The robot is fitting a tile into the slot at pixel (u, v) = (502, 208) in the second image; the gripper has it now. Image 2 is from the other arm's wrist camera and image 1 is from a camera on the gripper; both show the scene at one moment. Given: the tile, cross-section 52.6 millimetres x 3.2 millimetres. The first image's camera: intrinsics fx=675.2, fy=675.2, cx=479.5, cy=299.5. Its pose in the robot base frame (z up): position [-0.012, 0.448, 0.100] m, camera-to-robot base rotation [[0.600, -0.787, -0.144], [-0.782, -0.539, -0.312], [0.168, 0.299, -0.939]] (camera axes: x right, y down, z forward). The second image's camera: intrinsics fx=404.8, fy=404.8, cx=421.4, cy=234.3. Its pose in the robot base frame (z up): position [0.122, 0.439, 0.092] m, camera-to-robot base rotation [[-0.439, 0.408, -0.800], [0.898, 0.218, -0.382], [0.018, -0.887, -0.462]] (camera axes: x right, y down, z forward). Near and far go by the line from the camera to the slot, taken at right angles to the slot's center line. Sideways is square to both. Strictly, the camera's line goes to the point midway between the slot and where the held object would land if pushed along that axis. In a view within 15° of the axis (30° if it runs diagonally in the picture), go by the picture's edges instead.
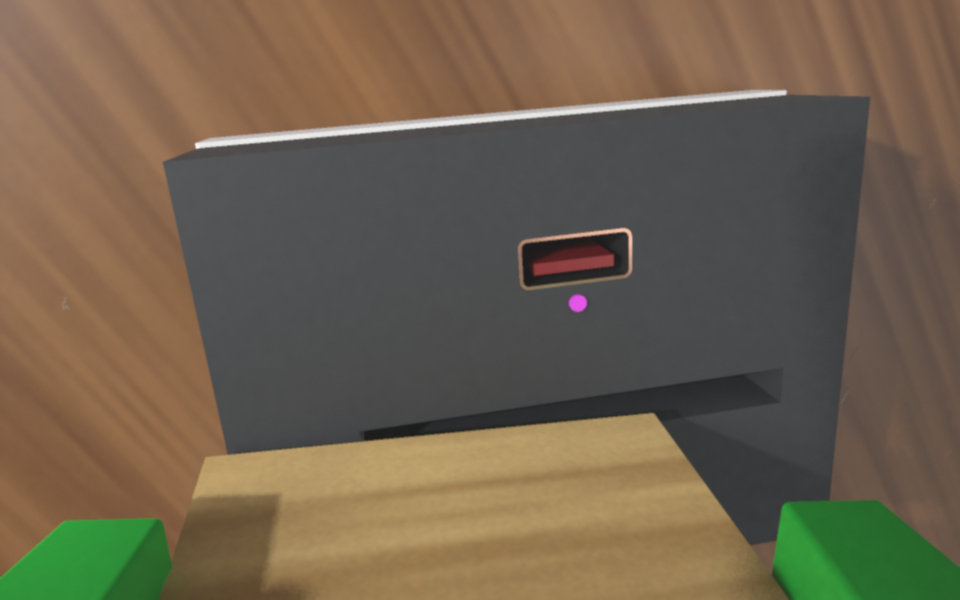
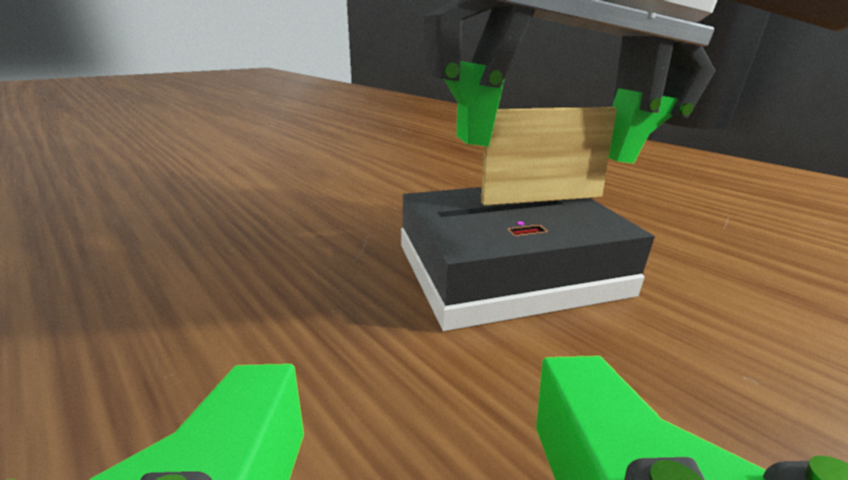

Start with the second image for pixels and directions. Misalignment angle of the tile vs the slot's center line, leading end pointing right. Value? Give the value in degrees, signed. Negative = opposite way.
3
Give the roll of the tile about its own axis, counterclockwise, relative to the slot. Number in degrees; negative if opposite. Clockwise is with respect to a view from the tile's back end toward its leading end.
-3
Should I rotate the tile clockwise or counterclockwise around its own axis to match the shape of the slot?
counterclockwise
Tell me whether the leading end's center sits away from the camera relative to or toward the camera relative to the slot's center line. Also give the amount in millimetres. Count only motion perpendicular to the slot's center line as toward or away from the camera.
away, 9.1 mm
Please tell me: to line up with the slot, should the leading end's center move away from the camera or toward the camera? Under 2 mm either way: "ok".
toward
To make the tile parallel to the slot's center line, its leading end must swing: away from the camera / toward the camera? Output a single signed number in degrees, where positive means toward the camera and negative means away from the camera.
-5
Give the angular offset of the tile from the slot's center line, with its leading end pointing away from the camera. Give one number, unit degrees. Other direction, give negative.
-5
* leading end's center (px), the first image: (441, 444)
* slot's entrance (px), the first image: (581, 416)
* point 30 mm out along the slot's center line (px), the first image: (692, 582)
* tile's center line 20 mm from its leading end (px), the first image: (466, 573)
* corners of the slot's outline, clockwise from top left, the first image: (359, 431), (783, 367), (780, 402), (364, 468)
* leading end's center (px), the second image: (542, 199)
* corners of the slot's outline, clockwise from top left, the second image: (436, 212), (558, 199), (564, 204), (440, 217)
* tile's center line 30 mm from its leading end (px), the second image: (551, 124)
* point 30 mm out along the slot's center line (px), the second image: (511, 133)
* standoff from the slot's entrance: 2.0 mm
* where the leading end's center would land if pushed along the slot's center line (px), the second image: (542, 204)
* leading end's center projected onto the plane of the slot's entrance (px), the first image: (439, 436)
